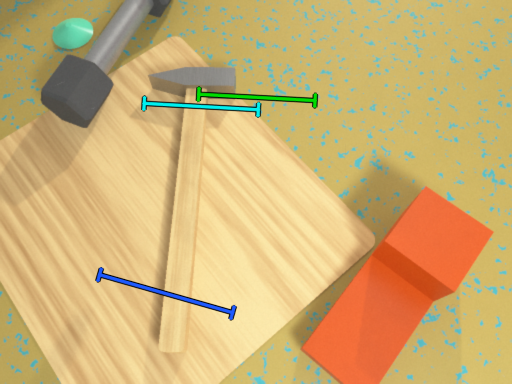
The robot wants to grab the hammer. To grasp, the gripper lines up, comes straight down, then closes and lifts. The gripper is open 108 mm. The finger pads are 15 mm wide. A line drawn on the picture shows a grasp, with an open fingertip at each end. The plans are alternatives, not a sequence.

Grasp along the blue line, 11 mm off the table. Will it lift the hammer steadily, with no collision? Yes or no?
No

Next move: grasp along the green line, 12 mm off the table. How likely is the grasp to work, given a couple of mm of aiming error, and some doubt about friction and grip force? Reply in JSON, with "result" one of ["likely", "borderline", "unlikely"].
{"result": "unlikely"}
